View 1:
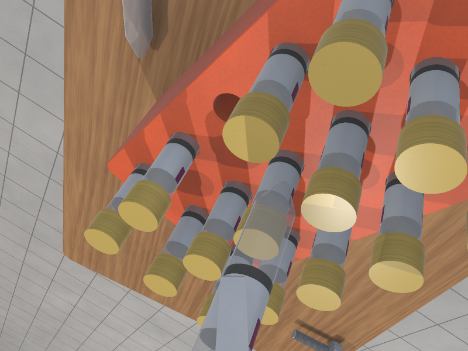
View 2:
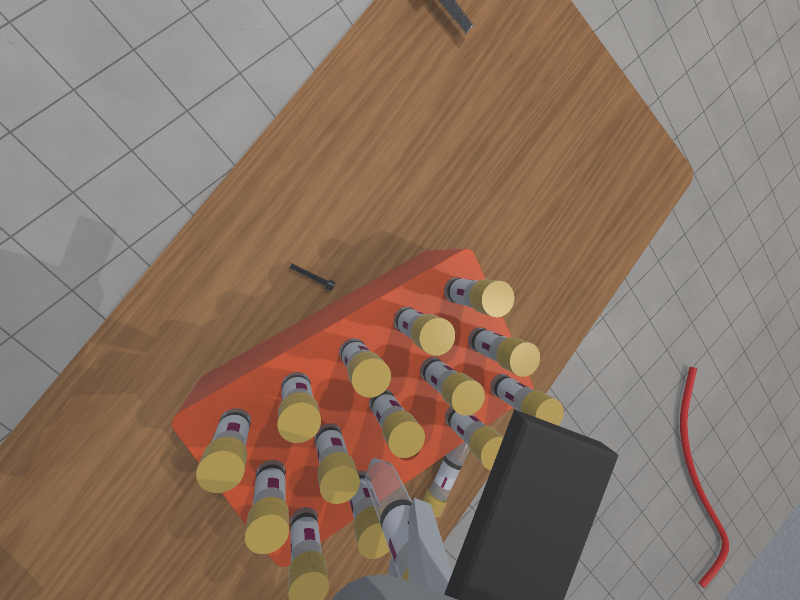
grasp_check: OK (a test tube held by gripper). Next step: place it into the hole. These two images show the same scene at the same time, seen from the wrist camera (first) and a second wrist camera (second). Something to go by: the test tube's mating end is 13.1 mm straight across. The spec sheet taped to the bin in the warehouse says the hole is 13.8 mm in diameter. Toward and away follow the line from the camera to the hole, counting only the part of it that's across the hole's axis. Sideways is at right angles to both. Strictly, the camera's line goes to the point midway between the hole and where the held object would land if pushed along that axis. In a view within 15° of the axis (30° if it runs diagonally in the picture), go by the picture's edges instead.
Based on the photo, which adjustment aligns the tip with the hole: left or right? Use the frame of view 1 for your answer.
left
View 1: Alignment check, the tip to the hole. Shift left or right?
left
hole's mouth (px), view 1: (230, 109)
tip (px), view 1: (284, 184)
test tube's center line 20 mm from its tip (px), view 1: (266, 231)
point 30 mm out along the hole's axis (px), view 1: (199, 160)
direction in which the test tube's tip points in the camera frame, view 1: [0.33, -0.66, 0.67]
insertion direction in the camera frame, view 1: [0.33, -0.66, 0.67]
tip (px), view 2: (374, 461)
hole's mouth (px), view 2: (408, 448)
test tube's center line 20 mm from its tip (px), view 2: (386, 488)
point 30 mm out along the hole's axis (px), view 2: (429, 480)
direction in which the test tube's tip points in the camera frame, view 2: [-0.30, -0.11, 0.95]
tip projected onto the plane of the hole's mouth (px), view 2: (361, 432)
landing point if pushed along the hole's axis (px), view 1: (304, 130)
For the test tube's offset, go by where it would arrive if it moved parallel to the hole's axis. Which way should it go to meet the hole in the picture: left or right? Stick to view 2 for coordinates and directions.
Right
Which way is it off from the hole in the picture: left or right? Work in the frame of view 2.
Left
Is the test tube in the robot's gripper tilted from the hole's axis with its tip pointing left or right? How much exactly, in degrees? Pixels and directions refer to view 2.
0 degrees
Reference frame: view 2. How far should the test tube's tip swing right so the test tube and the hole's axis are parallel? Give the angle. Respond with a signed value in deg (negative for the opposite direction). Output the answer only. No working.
0
